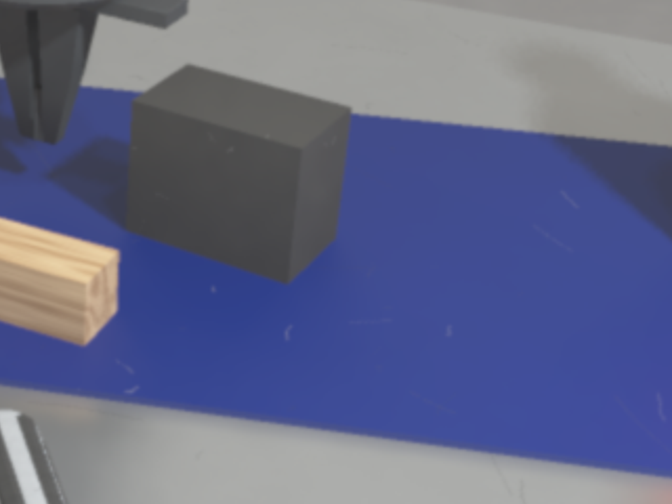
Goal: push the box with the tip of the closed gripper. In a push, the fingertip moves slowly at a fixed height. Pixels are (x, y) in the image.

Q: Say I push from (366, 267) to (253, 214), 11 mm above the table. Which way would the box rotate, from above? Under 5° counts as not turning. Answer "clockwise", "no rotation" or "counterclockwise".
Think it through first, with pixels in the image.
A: In the image, it goes mostly left.
The center of mass is at (236, 170). Projected to the push's height, it's at (233, 205).
The push's line passes through the center of mass.
Pushing left, through the center of mass, slides it with almost no turn.
Answer: no rotation
